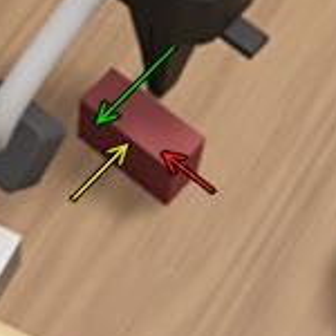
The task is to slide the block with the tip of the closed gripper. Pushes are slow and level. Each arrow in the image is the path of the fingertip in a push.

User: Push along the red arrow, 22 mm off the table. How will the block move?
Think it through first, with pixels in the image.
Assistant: The push goes from [212, 190] to [164, 154].
In the image, it goes mostly left.
The center of mass is at [139, 137].
The push's line passes through the center of mass.
Pushing left, through the center of mass, slides it with almost no turn.
Answer: It slides along with almost no turn.
